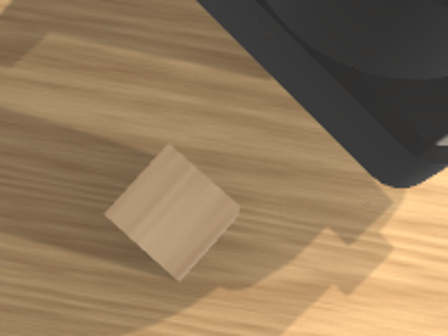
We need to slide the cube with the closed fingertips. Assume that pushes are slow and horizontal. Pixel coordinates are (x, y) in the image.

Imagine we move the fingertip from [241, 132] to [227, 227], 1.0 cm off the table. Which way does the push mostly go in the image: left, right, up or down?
down

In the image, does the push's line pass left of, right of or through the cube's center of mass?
Right of it

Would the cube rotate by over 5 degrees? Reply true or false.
true
